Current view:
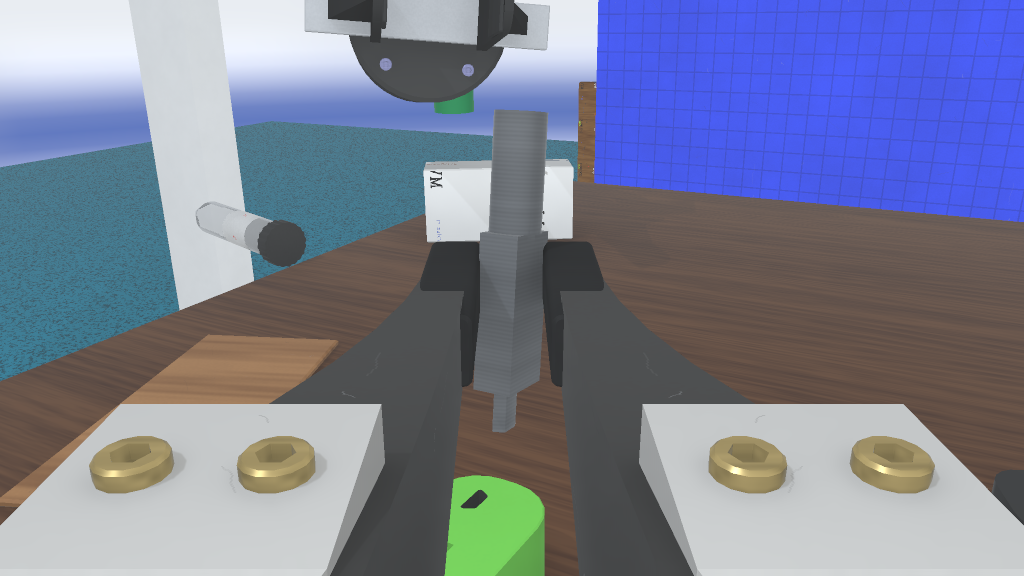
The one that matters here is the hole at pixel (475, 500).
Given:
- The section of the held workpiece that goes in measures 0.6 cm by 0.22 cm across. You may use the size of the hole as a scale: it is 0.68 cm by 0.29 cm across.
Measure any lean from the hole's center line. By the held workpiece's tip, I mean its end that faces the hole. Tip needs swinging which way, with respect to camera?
Away from the camera.
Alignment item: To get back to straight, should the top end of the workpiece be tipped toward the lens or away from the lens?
The top end should be tipped 9° toward the lens.
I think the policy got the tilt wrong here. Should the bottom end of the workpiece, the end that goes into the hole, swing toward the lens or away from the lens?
away
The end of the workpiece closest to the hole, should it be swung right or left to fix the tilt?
It should be swung right.
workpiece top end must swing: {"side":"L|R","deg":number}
{"side":"L","deg":4}
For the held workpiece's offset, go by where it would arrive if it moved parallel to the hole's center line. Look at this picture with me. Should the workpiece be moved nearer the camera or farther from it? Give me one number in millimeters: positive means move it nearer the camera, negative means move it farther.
-3 mm
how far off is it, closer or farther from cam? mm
closer, 3 mm
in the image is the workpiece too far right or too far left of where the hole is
too far right
